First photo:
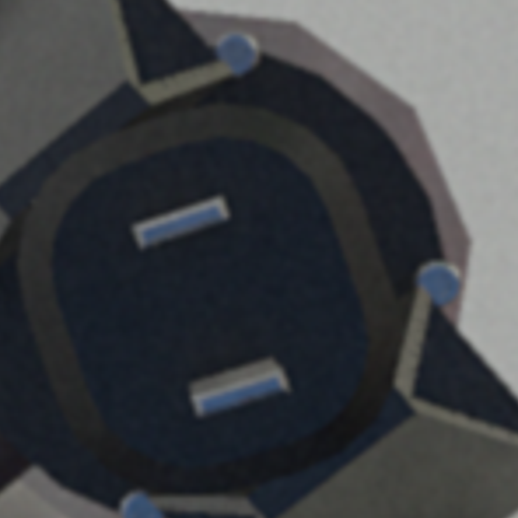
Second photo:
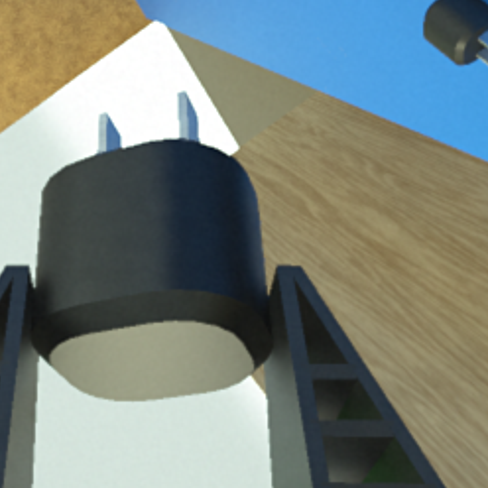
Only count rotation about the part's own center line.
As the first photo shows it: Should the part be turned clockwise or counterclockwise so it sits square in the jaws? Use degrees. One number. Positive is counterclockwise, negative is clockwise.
21

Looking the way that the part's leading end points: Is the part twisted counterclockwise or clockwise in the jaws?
counterclockwise
